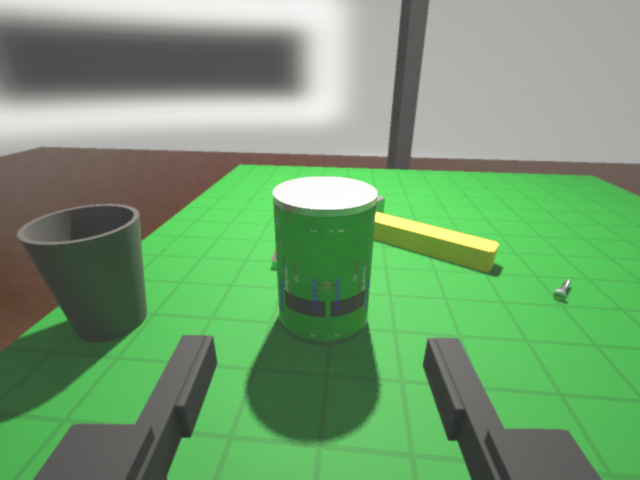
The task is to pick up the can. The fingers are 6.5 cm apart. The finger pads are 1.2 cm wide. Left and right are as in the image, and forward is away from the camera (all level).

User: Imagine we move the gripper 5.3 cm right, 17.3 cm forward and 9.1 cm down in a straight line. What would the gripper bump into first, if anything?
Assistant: The can
